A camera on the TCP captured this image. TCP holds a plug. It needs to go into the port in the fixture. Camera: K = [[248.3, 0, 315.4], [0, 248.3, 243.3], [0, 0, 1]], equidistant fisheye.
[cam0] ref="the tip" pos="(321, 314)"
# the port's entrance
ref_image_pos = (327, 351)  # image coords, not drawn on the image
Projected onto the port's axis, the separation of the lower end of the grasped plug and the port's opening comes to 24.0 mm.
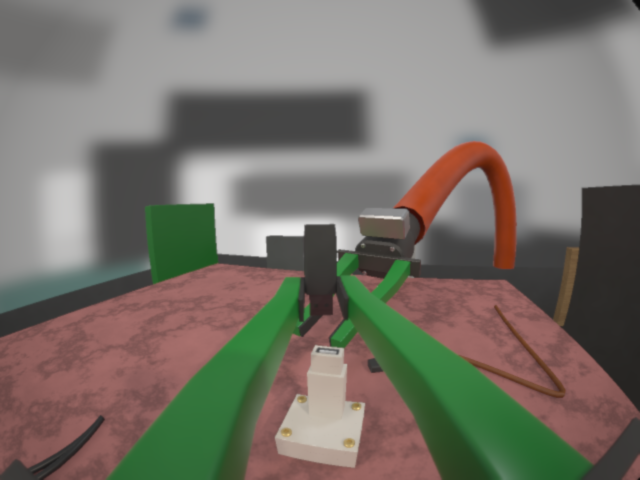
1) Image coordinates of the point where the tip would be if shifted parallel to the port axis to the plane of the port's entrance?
(321, 351)
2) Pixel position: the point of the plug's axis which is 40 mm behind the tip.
(319, 237)
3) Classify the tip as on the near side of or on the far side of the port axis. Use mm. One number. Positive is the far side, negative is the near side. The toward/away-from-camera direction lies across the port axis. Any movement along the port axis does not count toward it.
-1
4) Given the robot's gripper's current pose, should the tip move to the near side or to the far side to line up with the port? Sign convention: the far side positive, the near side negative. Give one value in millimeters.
+1
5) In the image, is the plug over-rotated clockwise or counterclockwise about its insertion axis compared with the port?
counterclockwise
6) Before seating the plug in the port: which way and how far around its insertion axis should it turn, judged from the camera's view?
clockwise 15.7°
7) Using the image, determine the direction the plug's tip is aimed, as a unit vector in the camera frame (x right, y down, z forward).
[0.02, 0.99, 0.11]
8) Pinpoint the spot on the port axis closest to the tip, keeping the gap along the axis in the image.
(327, 313)
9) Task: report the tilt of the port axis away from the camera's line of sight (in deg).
56.7°
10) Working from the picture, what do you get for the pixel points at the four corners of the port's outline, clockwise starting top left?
(317, 347), (339, 349), (338, 354), (315, 352)
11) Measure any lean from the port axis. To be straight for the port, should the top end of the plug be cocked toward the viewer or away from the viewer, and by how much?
Toward the viewer, 2.2°
